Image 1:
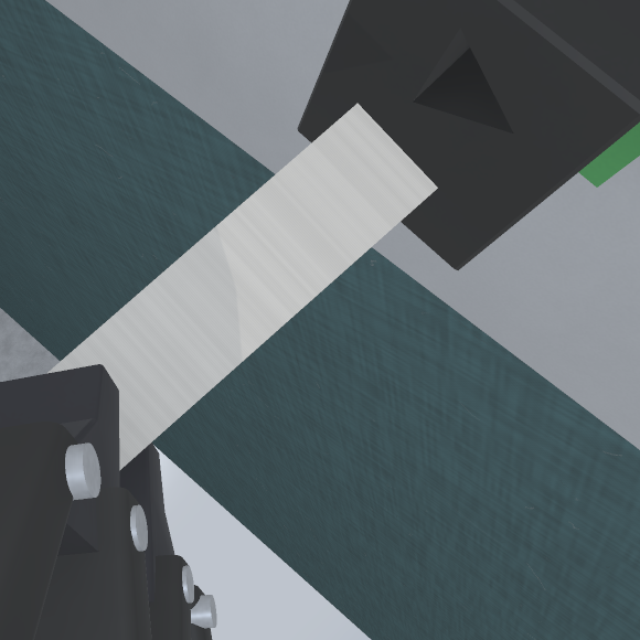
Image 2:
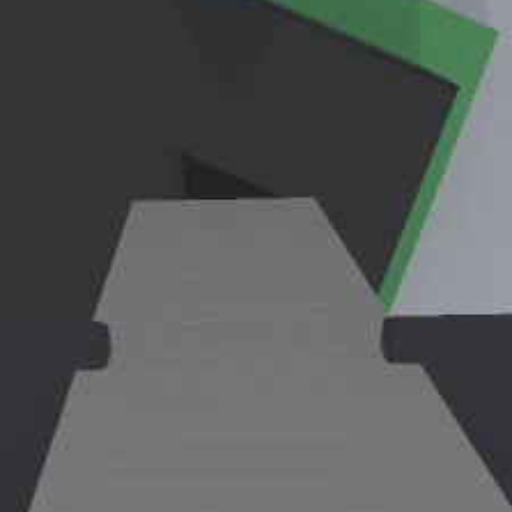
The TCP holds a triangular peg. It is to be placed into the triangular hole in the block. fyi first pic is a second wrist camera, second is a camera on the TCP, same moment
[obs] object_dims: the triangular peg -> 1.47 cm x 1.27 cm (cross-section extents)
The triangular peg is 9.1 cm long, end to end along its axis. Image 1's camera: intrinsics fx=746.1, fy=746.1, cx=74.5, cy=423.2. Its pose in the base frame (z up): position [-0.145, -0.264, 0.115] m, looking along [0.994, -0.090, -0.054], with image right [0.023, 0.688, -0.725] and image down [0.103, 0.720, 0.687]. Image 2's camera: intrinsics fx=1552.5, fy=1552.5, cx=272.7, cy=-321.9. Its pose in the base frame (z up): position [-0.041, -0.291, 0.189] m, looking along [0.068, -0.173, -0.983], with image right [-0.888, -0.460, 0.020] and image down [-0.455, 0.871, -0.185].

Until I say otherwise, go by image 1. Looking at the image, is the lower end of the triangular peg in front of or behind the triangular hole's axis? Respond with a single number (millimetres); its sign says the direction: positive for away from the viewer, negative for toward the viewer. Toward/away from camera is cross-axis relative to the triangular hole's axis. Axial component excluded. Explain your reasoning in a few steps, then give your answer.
Tip at (383, 160), triangular hole at (460, 89)
Gap along the axis ≈ 14.2 mm
Pushed straight in, it lands at (459, 88)
Its miss has a component of 0.2 px away from the viewer
Scale that way ≈ 5.57 px/mm
Offset = 0.2 / 5.57 = 0.0 mm
=> 0.0
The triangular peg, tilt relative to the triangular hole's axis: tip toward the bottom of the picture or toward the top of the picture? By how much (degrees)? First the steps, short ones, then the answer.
Tip at (383, 160)
30 mm back along its center line: (214, 308)
If it were straight, that would be at (220, 315)
The difference has a component of 8.7 px toward the top of the picture
At about 7.77 px/mm, that's 8.7 / 7.77 = 1.1 mm
Its tail end leans asin(1.1 / 30) = 2° that way, so its tip points toward the bottom of the picture
=> Down, 2°
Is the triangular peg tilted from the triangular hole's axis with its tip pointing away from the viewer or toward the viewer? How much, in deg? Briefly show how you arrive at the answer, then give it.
If it were straight, the triangular peg would be seen about 58° from end-on
It's seen about 58° from end-on
Its tail end leans 58 - 58 = 0°
=> 0°
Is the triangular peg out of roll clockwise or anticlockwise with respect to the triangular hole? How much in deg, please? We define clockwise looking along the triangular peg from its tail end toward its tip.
Anticlockwise, 24°
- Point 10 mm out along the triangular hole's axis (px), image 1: (407, 139)
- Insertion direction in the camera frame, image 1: [0.73, -0.69, 0.05]
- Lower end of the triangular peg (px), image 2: (224, 254)
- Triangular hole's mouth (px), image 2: (224, 228)
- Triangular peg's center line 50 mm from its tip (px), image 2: (241, 409)
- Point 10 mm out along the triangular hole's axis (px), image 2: (223, 248)
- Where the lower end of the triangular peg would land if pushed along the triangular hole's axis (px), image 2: (225, 226)
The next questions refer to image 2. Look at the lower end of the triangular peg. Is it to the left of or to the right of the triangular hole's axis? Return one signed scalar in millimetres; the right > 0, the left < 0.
0.1
